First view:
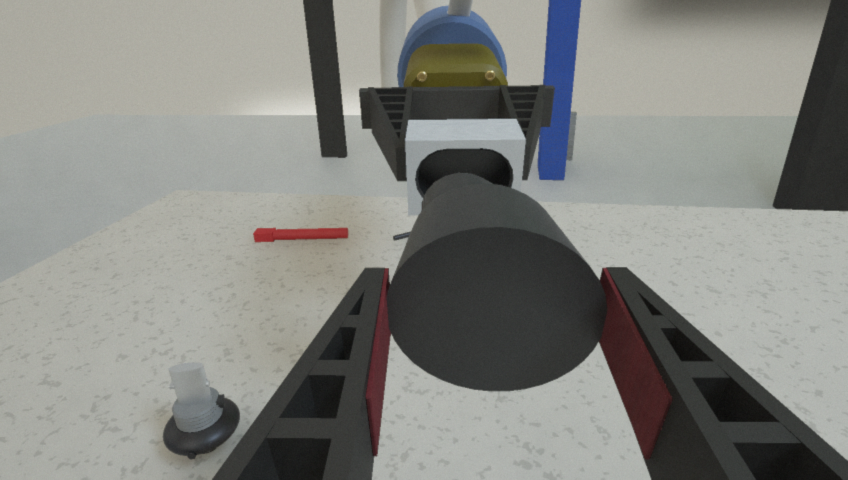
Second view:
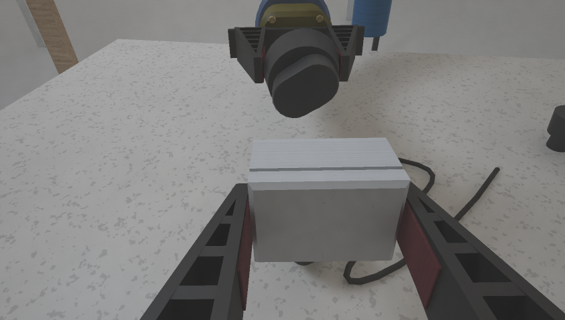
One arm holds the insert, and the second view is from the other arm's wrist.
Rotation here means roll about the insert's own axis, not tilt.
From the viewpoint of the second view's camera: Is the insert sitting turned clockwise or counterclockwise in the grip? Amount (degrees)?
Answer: Counterclockwise, 31 deg
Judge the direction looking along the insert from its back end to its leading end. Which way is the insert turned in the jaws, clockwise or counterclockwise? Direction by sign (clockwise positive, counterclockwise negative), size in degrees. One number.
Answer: 31
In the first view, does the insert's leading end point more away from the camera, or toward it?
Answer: Away
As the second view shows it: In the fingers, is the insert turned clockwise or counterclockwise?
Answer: Counterclockwise
